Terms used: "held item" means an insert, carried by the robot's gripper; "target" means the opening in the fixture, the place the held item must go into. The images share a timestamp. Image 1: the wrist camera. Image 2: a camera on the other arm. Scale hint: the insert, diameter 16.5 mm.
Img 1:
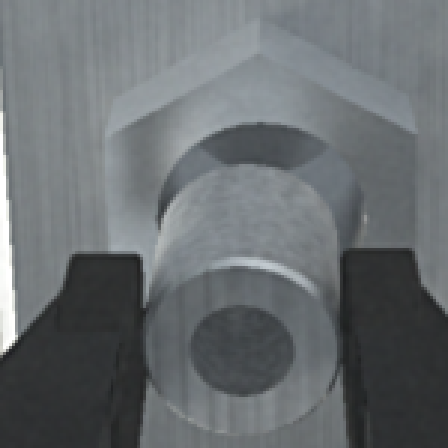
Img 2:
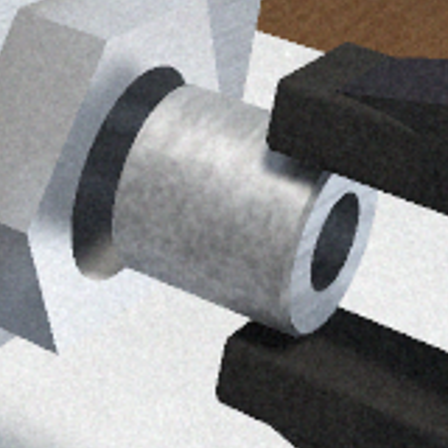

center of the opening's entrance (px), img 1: [261, 219]
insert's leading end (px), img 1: [248, 246]
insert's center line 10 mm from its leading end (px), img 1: [244, 310]
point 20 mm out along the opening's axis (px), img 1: [259, 347]
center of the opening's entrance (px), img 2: [133, 174]
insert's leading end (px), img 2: [164, 177]
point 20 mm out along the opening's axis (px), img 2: [348, 258]
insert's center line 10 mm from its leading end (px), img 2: [271, 217]
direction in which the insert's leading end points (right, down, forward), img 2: [-0.78, -0.27, 0.57]
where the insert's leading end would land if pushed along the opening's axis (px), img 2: [130, 164]
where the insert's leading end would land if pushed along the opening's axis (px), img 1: [249, 227]

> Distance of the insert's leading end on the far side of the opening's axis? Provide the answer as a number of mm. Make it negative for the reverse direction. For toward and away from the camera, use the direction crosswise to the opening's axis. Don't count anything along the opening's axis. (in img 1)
0.8

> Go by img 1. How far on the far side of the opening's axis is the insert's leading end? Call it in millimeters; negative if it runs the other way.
0.8

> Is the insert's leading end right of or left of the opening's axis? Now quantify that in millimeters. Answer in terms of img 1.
1.2 mm left

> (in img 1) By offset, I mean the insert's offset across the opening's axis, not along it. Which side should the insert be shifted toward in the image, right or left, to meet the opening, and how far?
Right, 1.2 mm
